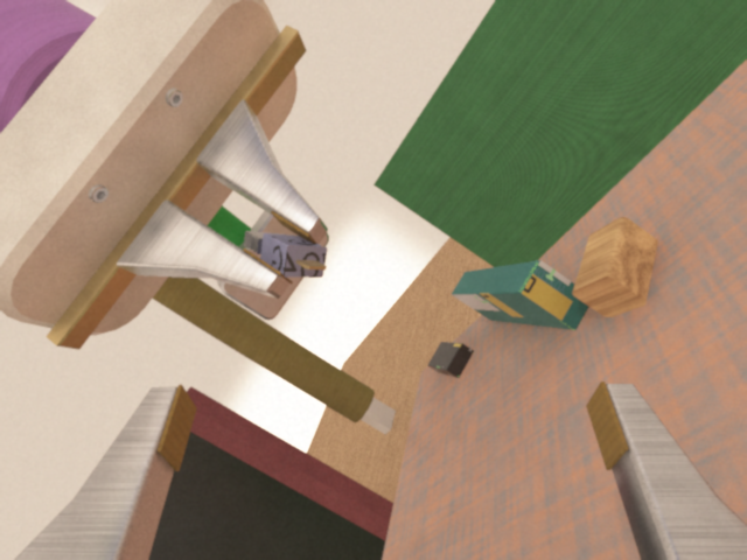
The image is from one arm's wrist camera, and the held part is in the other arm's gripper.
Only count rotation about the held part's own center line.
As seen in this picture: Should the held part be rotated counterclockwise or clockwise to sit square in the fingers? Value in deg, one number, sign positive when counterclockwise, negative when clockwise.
-31
